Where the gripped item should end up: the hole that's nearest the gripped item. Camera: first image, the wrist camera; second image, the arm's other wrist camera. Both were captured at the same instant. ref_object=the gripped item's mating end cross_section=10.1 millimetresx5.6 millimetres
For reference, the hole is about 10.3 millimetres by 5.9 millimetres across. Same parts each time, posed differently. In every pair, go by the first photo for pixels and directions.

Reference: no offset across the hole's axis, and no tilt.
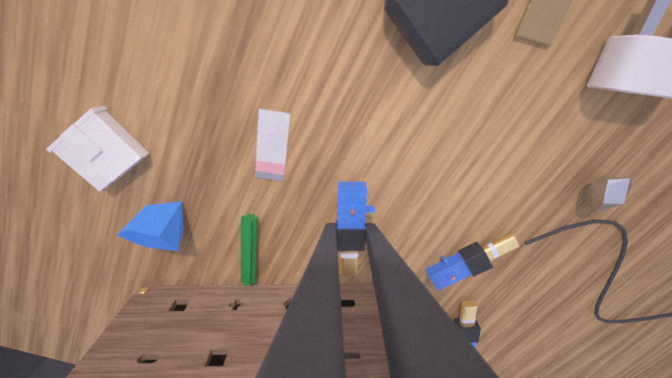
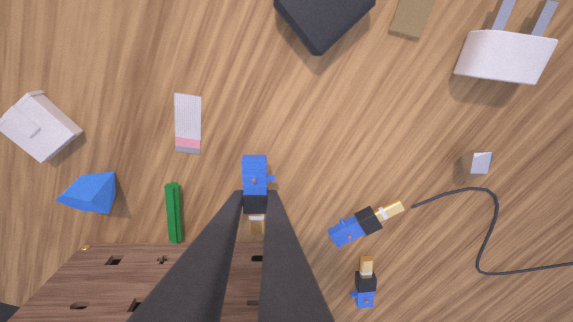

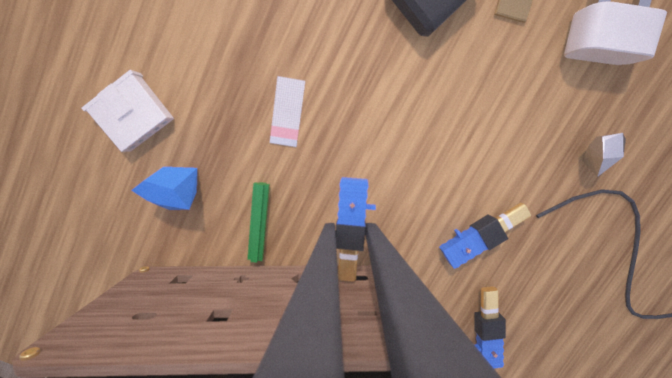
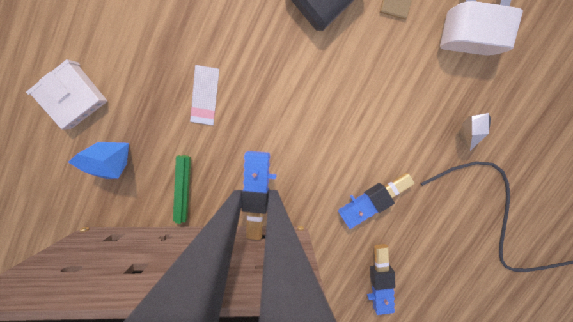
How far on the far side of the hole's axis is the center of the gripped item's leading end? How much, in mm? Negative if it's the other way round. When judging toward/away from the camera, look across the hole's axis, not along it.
-6.6

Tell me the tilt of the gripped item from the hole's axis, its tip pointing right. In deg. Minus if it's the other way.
-3

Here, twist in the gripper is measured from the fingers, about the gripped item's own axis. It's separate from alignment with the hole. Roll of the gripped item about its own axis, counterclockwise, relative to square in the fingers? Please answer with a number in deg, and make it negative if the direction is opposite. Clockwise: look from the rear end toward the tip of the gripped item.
-8

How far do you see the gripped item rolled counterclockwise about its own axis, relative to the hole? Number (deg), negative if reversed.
-8

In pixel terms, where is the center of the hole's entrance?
(359,278)

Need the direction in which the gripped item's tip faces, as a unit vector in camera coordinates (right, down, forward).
[-0.06, 0.98, 0.20]

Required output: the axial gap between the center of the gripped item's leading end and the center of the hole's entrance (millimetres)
2.8

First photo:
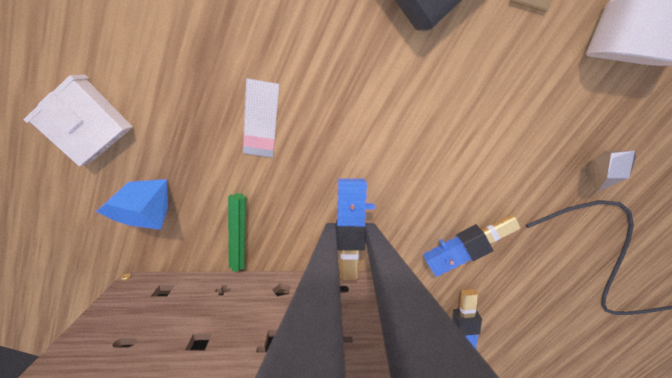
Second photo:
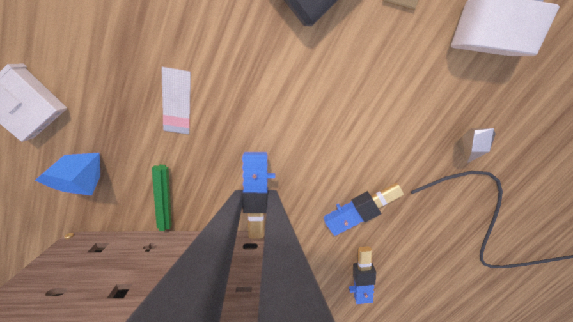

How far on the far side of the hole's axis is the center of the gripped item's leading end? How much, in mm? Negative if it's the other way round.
-1.9

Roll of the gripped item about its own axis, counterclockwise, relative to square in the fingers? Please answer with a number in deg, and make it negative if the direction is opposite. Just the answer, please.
0

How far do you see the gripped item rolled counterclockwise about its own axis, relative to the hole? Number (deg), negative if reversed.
0

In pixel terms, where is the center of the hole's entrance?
(340,289)

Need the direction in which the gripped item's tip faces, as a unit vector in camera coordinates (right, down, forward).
[-0.02, 0.97, 0.25]

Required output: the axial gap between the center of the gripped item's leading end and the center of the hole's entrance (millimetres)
10.5
